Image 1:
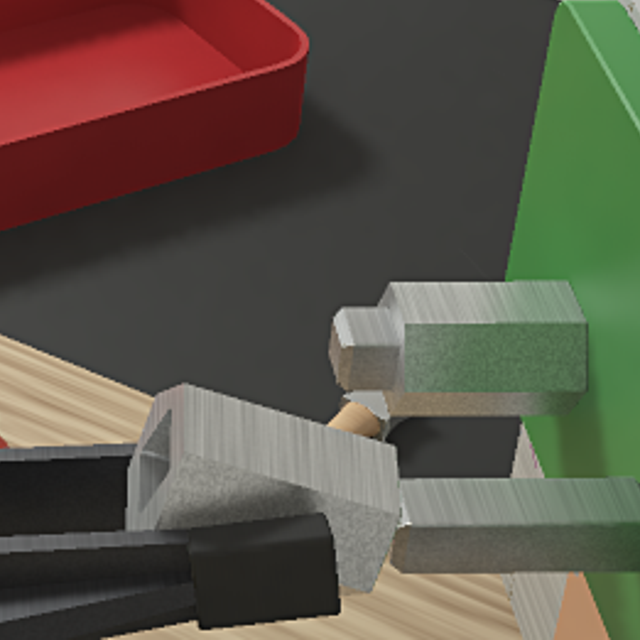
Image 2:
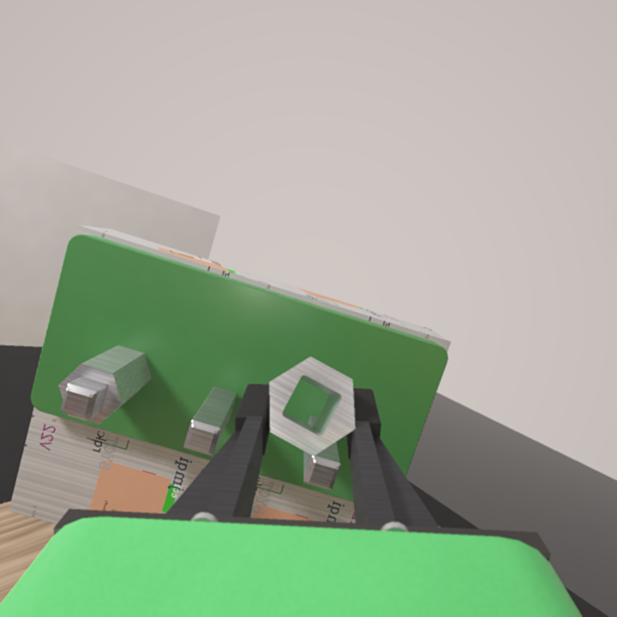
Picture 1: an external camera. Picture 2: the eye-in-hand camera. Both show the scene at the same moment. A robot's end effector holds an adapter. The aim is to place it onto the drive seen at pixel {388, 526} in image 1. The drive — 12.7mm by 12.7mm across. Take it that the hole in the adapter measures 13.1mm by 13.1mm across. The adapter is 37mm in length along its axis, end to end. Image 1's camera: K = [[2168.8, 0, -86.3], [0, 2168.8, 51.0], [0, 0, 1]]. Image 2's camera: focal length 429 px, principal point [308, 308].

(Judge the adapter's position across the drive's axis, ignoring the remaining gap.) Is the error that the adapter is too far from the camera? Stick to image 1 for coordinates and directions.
No
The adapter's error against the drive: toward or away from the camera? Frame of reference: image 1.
Toward
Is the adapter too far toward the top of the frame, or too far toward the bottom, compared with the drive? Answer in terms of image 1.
Too far toward the top
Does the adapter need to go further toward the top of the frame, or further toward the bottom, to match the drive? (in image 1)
Further toward the bottom
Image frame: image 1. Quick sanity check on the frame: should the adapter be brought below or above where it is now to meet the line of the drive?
Below
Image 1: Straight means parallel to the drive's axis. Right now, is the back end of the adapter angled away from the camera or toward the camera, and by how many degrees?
Toward the camera, 10 degrees
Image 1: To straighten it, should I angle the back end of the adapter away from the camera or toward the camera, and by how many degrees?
Away from the camera, 10 degrees
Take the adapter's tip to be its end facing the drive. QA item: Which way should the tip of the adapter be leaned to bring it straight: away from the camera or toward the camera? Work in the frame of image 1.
The tip should be leaned 10° toward the camera.
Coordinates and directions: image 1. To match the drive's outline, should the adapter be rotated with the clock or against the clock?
against
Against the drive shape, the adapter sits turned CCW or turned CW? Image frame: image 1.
CW
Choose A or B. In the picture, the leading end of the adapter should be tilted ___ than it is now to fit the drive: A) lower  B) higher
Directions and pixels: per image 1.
B
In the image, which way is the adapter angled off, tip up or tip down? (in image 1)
Tip down
